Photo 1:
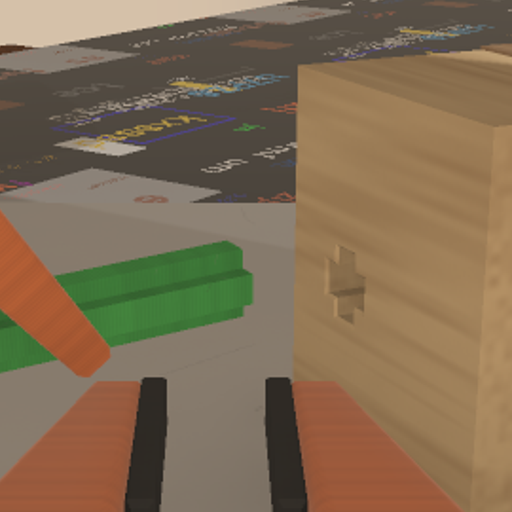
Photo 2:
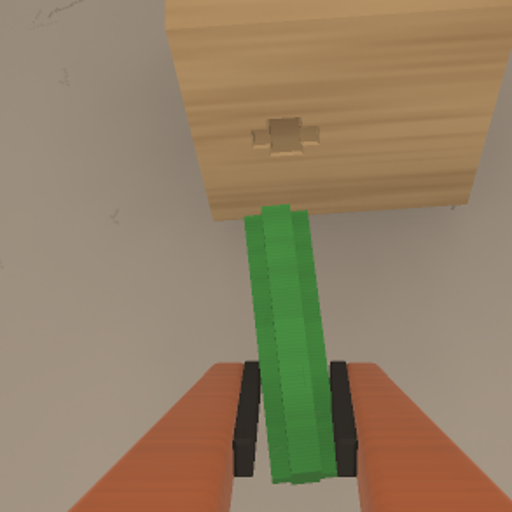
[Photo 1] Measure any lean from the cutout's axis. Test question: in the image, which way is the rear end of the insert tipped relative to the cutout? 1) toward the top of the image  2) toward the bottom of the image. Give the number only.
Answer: 2
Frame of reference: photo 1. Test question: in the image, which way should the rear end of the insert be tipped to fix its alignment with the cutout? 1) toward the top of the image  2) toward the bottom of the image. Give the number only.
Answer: 1
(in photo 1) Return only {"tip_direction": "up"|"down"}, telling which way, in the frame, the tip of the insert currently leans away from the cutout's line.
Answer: {"tip_direction": "up"}
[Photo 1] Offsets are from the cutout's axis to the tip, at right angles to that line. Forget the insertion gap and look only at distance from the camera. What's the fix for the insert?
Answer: Move it toward the camera.
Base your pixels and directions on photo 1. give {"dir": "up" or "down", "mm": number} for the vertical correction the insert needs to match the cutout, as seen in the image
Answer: {"dir": "down", "mm": 3.2}
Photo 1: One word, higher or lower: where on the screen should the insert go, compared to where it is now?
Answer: lower
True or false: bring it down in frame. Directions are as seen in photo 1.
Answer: True
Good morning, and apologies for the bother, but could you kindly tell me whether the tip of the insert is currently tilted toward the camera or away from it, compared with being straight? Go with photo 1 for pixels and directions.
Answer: Away
